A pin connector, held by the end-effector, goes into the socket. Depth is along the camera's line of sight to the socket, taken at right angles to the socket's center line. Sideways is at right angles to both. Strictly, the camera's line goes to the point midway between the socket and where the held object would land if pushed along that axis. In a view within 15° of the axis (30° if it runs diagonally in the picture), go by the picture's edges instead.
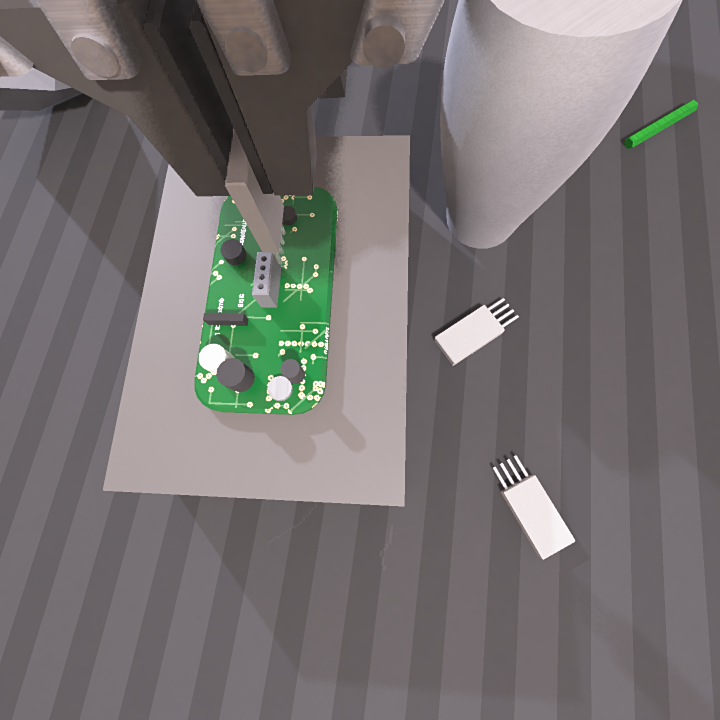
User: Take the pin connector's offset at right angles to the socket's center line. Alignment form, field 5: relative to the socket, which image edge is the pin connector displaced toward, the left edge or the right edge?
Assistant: Right edge
